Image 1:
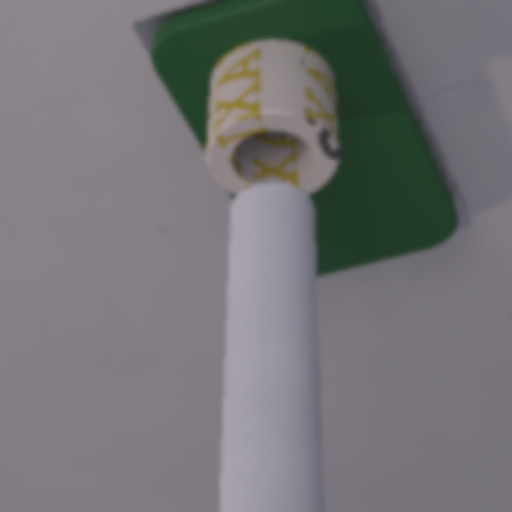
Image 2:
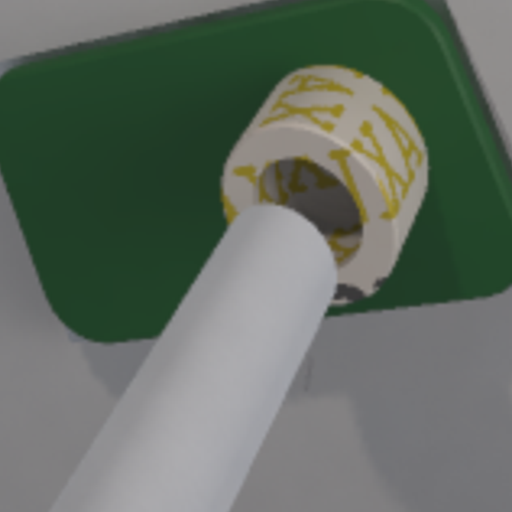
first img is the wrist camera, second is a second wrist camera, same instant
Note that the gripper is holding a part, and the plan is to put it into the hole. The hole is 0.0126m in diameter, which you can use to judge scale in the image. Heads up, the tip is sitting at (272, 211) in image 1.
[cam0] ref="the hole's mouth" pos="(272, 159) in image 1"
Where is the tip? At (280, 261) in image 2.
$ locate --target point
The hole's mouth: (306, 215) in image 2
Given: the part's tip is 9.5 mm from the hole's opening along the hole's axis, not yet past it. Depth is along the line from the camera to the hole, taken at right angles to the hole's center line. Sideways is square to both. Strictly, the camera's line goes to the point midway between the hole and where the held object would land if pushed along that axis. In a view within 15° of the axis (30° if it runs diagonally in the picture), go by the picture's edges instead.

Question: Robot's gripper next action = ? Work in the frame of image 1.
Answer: It's lined up and straight, so slide it straight in.
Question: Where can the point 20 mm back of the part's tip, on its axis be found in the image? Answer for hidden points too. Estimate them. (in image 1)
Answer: (272, 337)
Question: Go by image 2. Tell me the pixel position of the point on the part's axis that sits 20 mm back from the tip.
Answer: (217, 374)
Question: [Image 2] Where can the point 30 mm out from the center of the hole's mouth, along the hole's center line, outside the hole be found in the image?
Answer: (216, 377)
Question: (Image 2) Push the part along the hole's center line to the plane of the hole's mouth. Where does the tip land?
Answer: (306, 215)
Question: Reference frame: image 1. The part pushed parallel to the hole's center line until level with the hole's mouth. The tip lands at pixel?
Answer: (272, 159)
